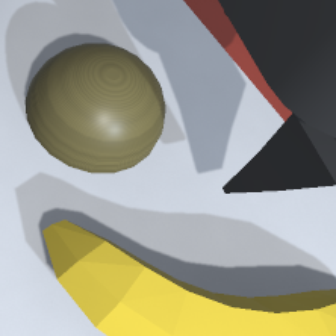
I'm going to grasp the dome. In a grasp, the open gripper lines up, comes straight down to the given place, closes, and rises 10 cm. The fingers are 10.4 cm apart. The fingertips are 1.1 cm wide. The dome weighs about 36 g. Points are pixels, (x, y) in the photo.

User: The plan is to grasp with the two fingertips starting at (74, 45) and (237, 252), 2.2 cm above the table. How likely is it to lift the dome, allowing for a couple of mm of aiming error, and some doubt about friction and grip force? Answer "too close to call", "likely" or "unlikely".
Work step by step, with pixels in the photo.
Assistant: Way in: clear.
The fingers overlap it by 0.9 cm from their tips.
They meet a corner or a slope.
That's too steep for friction to hold.
Answer: unlikely
